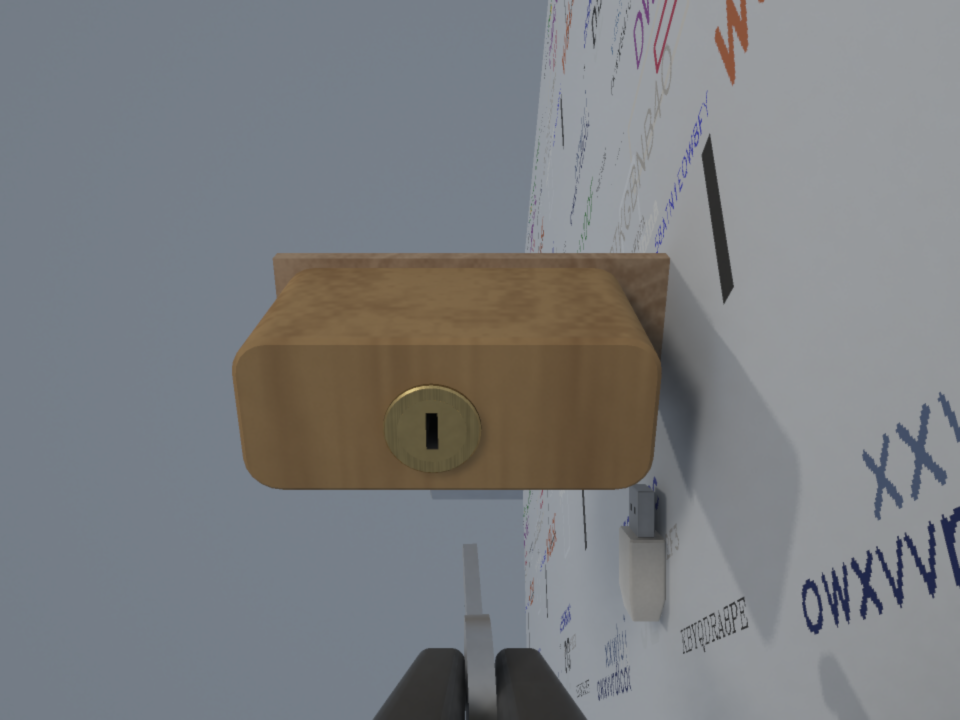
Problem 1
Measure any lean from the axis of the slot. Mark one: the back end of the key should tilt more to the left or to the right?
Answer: left

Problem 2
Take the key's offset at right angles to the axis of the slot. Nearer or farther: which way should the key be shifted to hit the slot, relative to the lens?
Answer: Nearer

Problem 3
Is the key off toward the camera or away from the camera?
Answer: away from the camera

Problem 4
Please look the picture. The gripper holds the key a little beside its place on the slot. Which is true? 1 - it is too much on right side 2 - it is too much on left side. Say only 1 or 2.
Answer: 1

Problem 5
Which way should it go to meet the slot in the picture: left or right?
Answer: Left
